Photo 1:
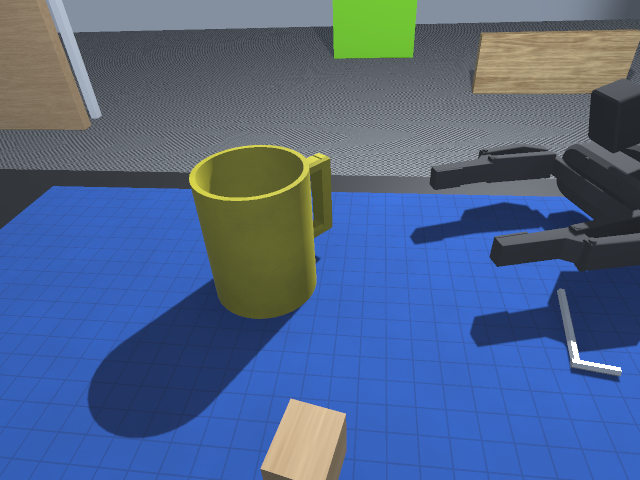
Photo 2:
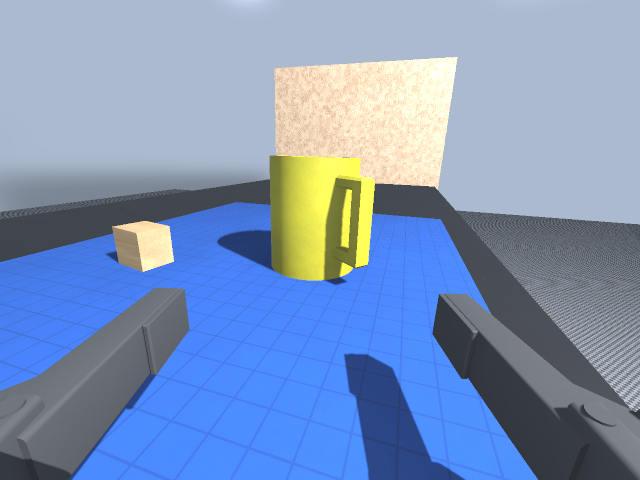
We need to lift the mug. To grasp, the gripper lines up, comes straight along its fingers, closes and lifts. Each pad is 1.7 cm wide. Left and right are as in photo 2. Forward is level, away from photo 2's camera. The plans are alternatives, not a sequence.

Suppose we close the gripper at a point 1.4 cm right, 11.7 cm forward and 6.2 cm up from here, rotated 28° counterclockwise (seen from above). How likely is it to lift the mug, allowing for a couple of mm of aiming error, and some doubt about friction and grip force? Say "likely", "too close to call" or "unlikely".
unlikely

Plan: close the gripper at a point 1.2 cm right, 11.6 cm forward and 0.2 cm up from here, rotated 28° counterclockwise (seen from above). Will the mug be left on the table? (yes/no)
no

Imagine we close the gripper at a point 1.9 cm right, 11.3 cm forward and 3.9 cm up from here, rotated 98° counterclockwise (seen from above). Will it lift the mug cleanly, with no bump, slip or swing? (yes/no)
no

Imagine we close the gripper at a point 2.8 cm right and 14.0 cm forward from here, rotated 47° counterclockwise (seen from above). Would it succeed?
Yes.

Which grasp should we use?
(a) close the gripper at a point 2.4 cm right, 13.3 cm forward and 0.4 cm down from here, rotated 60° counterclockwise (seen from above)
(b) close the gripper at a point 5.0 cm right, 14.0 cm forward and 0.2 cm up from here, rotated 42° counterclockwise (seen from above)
(a)

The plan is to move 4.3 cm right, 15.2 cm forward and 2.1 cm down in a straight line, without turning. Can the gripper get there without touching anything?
No.
